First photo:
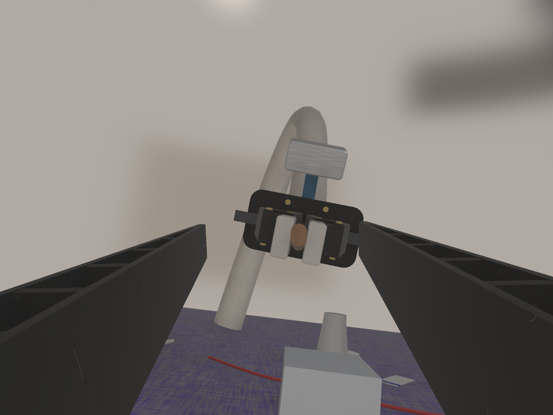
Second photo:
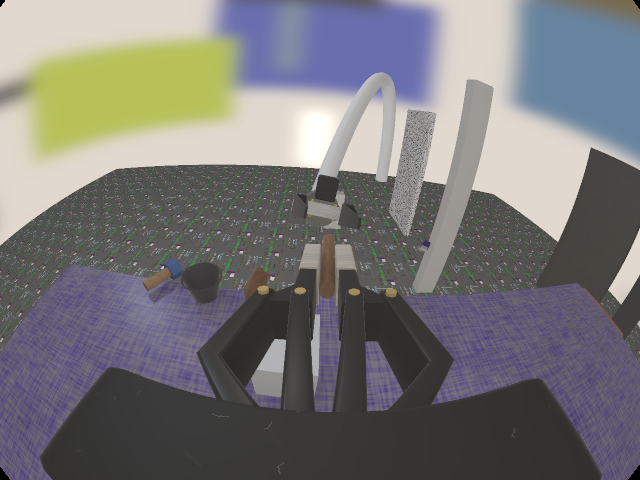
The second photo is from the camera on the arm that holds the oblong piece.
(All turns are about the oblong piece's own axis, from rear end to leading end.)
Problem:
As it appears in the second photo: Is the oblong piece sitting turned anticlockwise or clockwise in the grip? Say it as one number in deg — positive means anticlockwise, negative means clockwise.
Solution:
-8
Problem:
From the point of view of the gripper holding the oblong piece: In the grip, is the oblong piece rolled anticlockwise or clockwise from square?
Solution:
clockwise
